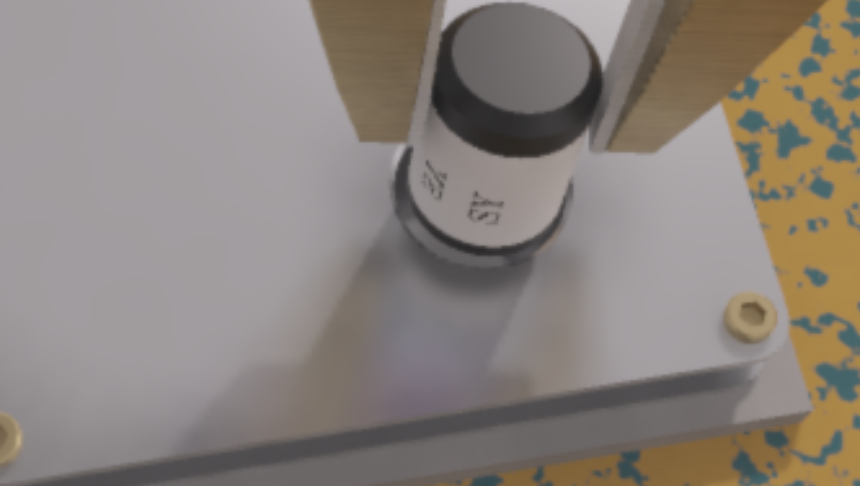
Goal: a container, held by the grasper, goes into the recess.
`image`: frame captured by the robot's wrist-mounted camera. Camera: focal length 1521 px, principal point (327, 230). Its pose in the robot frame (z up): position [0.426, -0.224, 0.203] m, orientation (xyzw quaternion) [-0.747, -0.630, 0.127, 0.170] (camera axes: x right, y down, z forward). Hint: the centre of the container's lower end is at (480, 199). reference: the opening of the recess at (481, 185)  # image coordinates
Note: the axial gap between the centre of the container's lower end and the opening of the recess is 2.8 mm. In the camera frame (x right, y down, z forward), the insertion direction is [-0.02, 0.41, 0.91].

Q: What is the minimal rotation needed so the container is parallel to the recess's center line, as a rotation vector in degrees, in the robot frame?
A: [4, 7, 0]

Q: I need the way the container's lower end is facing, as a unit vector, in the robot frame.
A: [0.12, -0.07, -0.99]

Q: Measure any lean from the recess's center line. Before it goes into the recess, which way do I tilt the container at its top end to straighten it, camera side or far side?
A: Camera side

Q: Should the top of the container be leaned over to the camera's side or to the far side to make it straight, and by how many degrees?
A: To the camera's side, 8 degrees.

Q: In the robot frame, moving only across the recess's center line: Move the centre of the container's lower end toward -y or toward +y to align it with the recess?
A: +y

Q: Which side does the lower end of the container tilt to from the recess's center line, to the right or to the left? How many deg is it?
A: 1° left

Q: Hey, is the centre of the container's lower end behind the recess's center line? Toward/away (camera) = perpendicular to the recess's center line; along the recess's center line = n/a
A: no

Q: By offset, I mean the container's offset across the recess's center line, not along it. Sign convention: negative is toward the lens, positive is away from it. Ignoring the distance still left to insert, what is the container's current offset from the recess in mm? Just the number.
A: -3.5

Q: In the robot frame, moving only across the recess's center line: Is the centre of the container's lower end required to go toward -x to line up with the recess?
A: yes

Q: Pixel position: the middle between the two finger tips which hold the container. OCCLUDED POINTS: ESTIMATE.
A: (504, 131)

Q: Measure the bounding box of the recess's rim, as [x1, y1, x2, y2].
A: [394, 109, 567, 264]

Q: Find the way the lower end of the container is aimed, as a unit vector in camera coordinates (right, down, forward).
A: [-0.07, 0.53, 0.84]

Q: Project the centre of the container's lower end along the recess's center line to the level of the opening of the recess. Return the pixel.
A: (478, 208)

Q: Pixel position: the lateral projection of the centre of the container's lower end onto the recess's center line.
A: (483, 175)

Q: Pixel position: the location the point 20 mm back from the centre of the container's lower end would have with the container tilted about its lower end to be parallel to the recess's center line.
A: (499, 127)
